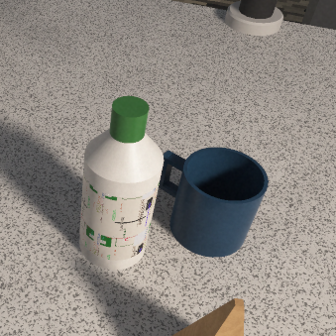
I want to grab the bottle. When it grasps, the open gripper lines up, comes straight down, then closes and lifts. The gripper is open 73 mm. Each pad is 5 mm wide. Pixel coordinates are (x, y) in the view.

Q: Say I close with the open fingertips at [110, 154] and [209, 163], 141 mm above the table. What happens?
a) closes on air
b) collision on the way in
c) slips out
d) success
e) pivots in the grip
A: a
